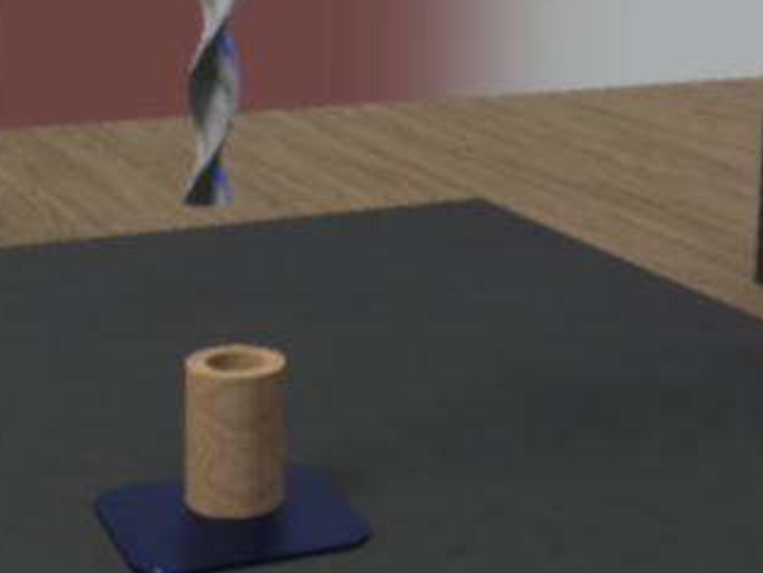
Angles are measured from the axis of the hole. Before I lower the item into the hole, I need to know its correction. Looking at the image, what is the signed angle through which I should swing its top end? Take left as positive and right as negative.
3°
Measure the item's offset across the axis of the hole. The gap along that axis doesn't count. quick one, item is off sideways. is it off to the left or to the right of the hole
to the left
